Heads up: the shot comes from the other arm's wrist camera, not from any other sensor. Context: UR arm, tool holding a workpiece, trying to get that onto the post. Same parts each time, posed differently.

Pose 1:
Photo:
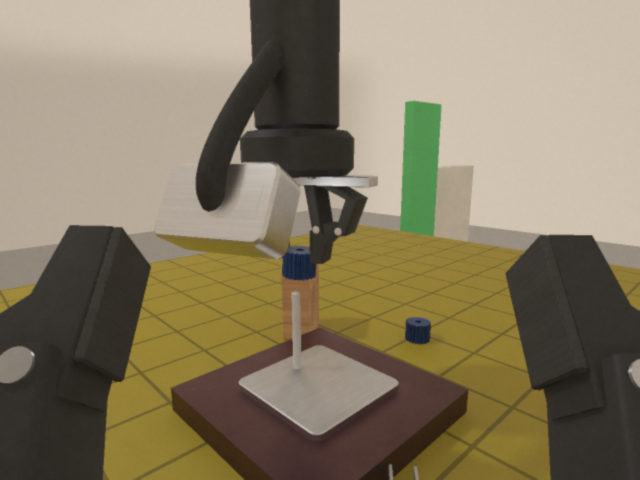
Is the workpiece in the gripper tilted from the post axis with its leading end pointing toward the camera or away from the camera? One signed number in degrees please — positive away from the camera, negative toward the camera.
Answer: 1.6
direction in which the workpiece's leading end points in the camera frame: [-0.04, 0.96, 0.26]
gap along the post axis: 1.12 cm

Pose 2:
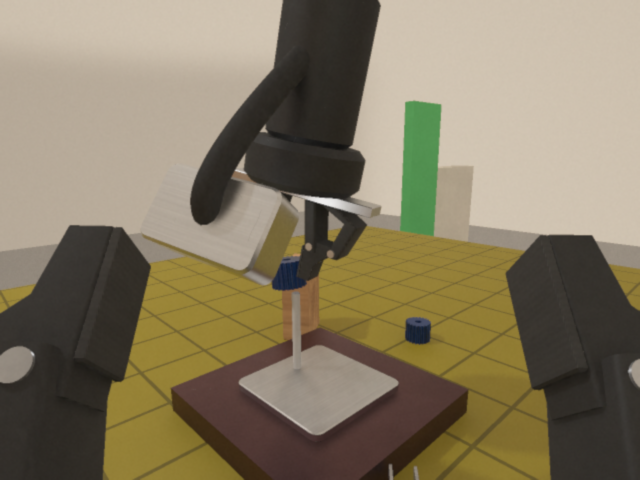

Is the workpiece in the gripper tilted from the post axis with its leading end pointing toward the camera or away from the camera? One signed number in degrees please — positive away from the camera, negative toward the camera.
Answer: -3.4
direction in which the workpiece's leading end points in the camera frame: [0.10, 0.98, 0.18]
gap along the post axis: 0.65 cm

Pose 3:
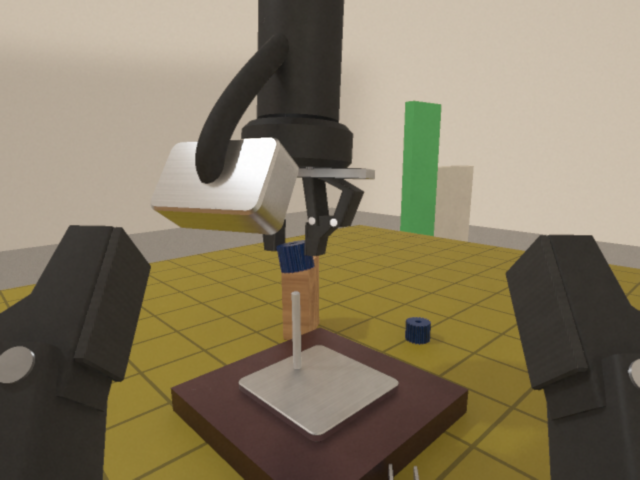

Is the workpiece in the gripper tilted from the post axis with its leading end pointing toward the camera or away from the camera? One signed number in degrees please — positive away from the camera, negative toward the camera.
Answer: -5.2
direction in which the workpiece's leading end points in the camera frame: [0.17, 0.97, 0.15]
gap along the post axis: 1.57 cm

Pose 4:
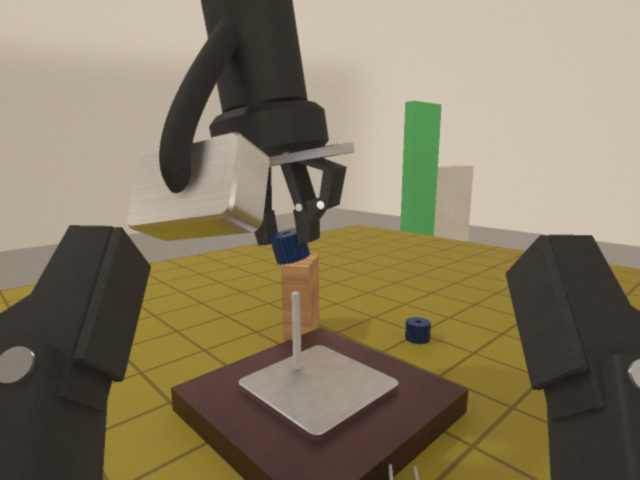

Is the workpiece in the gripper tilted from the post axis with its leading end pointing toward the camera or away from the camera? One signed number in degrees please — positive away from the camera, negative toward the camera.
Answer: 1.6
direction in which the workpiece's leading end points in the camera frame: [0.25, 0.93, 0.27]
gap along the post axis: 2.42 cm

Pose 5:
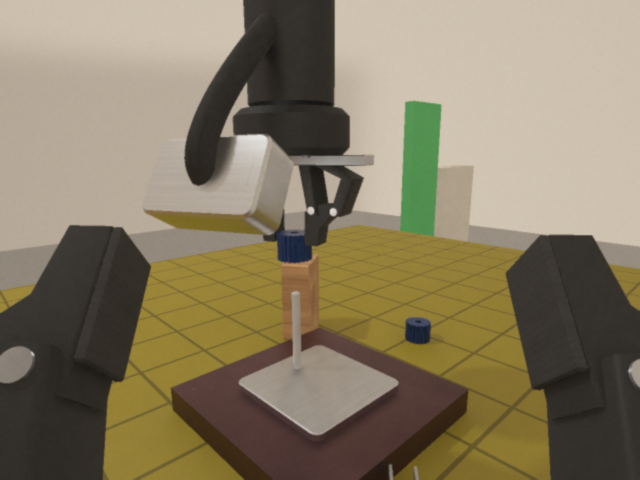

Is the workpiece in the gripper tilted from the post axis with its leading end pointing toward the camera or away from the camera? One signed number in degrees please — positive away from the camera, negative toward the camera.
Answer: 0.0
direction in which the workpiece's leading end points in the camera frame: [0.01, 0.97, 0.24]
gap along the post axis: 2.36 cm

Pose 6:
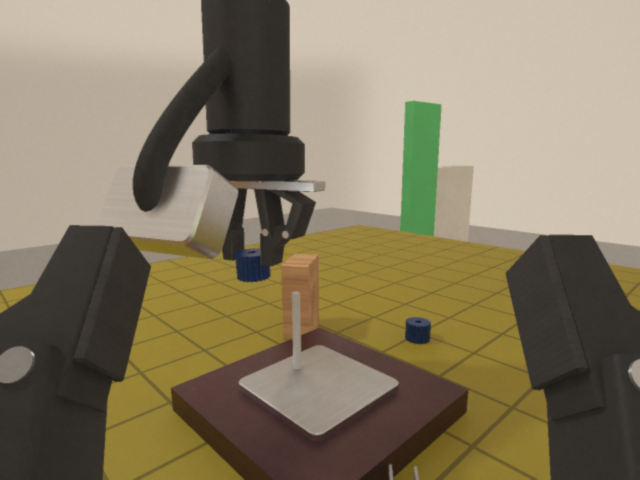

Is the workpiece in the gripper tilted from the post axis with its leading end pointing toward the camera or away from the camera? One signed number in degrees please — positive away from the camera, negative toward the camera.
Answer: 1.8
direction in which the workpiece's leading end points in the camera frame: [0.04, 0.96, 0.27]
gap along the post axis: 0.86 cm

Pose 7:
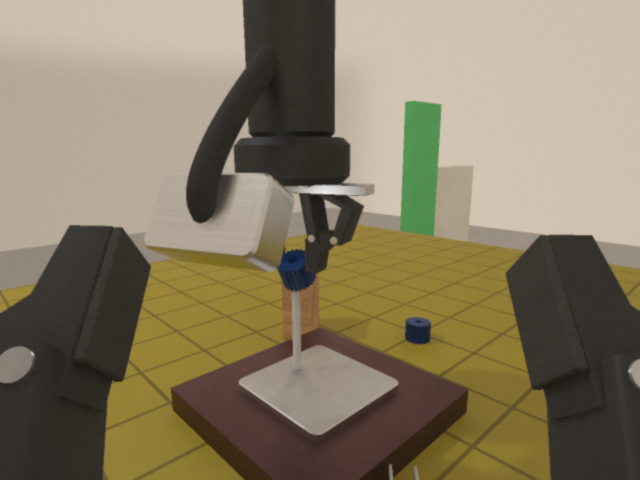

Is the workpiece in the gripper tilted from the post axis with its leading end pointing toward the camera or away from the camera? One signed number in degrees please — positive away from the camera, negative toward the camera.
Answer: 25.7
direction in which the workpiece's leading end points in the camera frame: [0.23, 0.74, 0.63]
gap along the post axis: 0.86 cm

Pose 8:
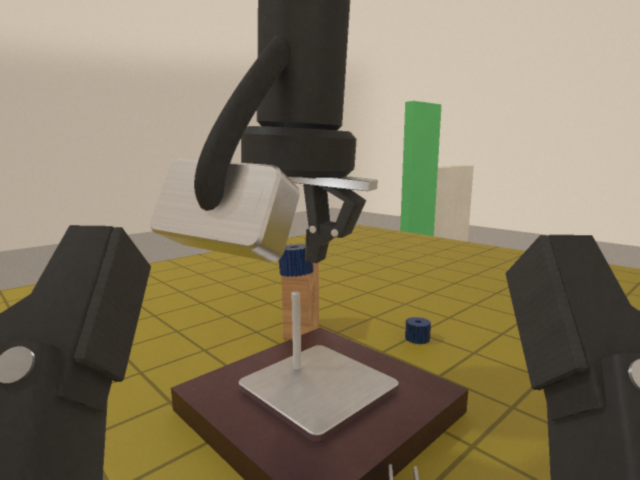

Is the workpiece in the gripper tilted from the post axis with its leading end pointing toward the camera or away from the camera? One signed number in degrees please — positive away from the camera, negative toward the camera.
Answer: -3.1
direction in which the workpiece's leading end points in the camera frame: [0.08, 0.98, 0.19]
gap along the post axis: 1.30 cm
